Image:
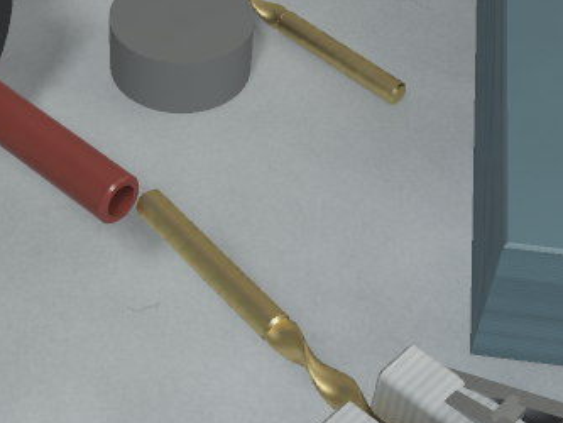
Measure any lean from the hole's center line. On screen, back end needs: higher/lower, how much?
Higher, 7°

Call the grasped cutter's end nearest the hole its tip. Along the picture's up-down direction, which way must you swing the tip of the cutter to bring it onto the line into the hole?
Downward

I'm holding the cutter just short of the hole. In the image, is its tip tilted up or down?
Up

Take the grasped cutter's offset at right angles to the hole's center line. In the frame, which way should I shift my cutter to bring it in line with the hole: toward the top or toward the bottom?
bottom

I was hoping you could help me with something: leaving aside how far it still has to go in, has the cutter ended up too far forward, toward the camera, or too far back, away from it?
back

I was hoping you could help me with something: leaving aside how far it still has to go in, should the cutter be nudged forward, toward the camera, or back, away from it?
forward

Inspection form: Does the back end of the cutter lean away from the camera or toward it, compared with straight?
The back end leans 5° toward the camera.

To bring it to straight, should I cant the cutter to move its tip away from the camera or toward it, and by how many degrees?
Tip toward the camera, 5°
